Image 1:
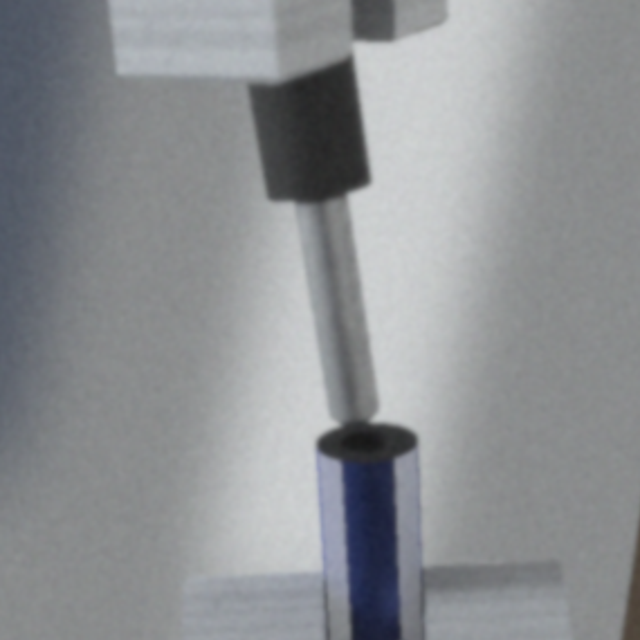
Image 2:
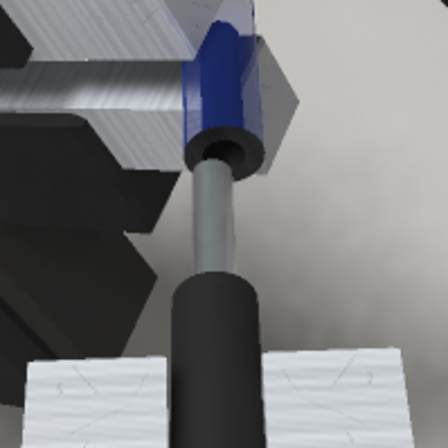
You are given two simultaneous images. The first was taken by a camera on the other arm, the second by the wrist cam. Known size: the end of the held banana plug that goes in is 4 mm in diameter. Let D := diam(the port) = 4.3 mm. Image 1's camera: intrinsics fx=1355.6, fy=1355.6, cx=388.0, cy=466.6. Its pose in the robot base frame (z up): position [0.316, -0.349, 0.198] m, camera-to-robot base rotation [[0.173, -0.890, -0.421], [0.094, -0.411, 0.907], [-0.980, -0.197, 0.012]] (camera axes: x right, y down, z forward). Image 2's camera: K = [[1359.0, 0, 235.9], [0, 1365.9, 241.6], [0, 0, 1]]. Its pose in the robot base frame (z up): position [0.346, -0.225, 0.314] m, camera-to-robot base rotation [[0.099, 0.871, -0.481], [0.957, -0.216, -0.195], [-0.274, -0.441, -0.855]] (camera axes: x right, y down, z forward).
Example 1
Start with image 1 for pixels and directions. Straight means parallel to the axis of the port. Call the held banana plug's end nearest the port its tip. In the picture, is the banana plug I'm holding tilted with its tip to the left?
No
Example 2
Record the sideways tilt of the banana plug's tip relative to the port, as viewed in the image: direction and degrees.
Right, 5.8°
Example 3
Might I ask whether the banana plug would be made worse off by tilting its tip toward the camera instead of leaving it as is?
Yes
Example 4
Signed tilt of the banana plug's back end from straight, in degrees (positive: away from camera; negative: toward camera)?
+1.9°
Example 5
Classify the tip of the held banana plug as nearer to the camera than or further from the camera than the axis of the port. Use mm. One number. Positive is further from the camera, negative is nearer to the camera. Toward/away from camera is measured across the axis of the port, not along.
-1.1
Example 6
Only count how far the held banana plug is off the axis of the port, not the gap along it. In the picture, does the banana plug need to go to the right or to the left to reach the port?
It needs to go to the right.
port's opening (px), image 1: [367, 442]
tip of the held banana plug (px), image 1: [355, 419]
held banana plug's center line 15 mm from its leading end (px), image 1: [325, 229]
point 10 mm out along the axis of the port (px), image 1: [361, 321]
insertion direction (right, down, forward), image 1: [0.04, 0.91, 0.41]
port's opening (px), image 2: [224, 155]
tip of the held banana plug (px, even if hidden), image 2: [212, 171]
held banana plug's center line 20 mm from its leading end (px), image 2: [215, 318]
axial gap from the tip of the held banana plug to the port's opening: 2.4 mm
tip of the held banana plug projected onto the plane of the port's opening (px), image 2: [211, 153]
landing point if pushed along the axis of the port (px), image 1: [357, 447]
